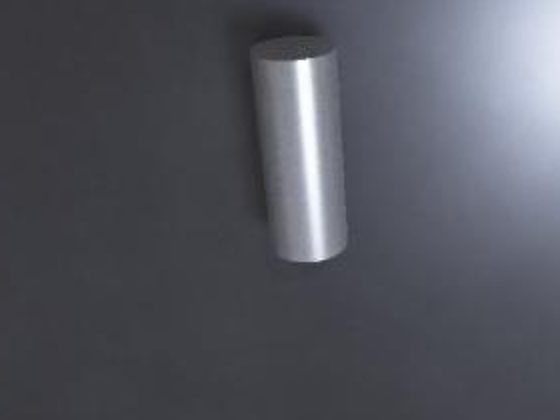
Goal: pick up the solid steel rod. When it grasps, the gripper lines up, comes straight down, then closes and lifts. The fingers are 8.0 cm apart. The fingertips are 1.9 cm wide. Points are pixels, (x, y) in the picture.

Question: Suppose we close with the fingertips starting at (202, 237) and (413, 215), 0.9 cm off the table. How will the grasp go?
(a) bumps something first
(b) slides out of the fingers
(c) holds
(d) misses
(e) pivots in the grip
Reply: c
